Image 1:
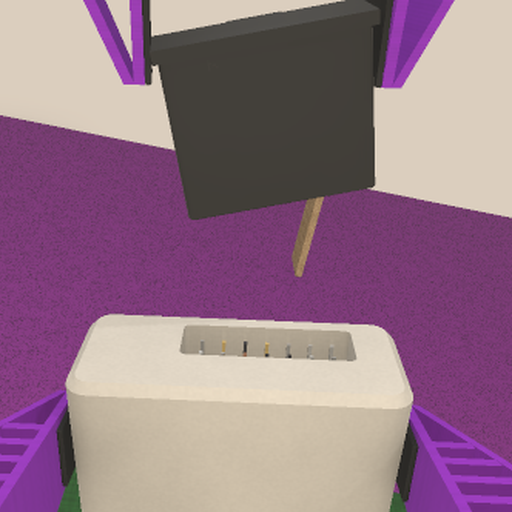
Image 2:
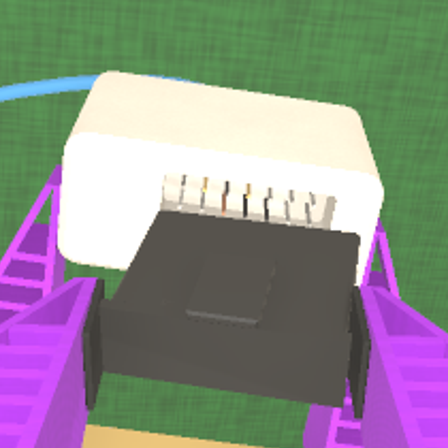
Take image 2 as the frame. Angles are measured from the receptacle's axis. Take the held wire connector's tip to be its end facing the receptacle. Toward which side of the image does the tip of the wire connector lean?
Right
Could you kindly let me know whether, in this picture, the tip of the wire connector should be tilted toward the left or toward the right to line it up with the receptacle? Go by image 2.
The tip should be tilted toward the left.
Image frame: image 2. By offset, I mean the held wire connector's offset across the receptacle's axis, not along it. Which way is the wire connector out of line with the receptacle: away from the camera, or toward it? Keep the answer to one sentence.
It is out of line toward the camera.
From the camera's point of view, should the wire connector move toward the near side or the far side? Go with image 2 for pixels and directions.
Toward the far side.
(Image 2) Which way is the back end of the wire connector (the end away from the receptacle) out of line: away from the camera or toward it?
Away from the camera
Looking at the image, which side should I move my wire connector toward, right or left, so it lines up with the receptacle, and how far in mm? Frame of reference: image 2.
Left, 1 mm
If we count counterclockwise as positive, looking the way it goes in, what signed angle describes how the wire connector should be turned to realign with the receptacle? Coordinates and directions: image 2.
-7.3°
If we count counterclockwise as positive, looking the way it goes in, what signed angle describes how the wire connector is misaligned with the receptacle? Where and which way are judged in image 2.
7.3°
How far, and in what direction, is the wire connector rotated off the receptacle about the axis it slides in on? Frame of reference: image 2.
7.3 degrees counterclockwise
